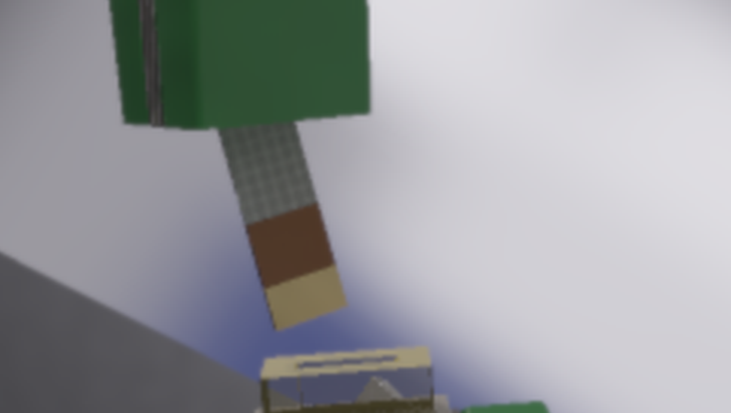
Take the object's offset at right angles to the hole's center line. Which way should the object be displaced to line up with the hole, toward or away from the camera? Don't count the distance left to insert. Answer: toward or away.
toward
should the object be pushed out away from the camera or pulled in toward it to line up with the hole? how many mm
pulled in toward the camera, 4.4 mm
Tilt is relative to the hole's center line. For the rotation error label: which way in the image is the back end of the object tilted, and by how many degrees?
Left, 11°
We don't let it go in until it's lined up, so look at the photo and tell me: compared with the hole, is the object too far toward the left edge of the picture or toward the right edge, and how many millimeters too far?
Toward the left edge, 2.8 mm
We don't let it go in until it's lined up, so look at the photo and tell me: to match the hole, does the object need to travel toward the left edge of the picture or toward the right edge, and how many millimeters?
Toward the right edge, 2.8 mm
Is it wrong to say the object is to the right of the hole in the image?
Yes
